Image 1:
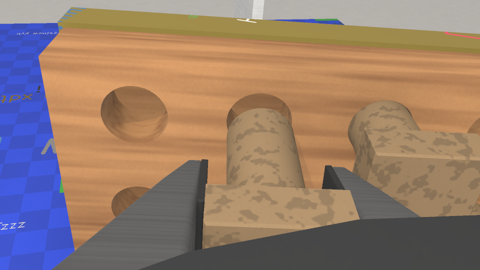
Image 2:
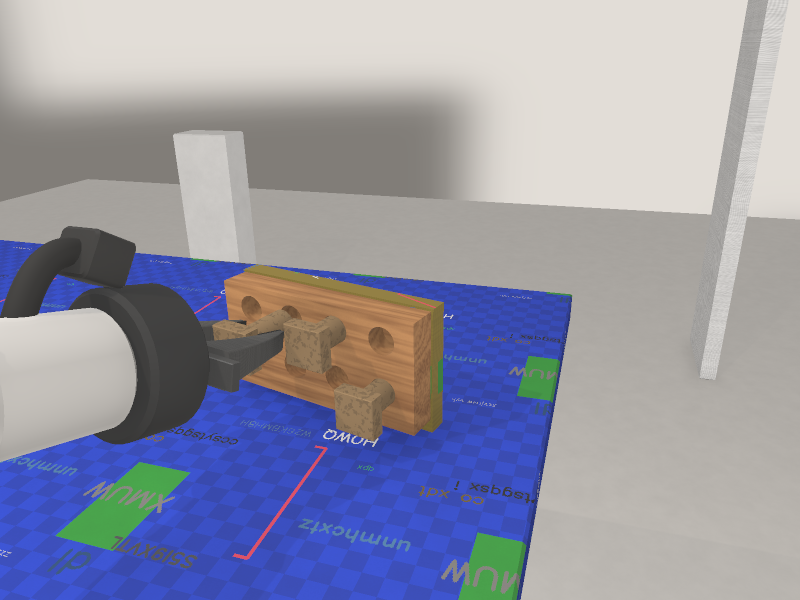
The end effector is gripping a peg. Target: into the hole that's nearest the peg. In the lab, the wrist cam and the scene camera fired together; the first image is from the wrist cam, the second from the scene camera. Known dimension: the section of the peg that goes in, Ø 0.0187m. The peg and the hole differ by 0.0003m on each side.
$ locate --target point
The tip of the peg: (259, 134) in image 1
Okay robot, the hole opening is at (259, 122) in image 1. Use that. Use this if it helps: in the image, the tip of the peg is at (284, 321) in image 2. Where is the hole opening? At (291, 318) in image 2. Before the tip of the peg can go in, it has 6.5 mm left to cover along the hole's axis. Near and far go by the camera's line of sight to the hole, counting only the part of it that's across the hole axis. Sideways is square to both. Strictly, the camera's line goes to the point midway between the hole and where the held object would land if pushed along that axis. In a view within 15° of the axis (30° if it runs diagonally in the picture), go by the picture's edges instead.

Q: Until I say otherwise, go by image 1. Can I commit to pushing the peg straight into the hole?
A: Yes. It's lined up and straight, so push it straight in.
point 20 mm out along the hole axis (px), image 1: (263, 163)
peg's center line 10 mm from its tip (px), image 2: (274, 327)
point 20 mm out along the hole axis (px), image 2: (271, 329)
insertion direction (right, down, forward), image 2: [0.52, -0.33, 0.79]
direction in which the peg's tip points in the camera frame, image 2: [0.52, -0.32, 0.79]
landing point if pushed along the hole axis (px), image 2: (290, 318)
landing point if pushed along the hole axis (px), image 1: (258, 122)
